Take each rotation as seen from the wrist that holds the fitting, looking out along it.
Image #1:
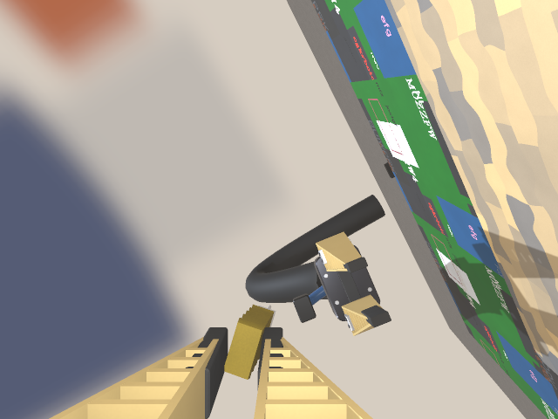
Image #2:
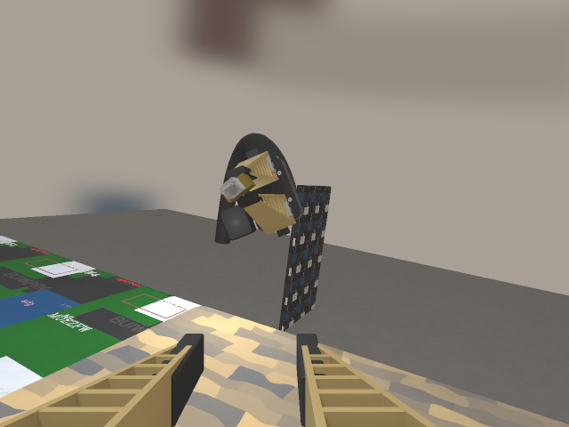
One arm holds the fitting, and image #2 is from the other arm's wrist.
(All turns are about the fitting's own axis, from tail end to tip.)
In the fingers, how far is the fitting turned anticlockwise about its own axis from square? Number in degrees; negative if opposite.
-17
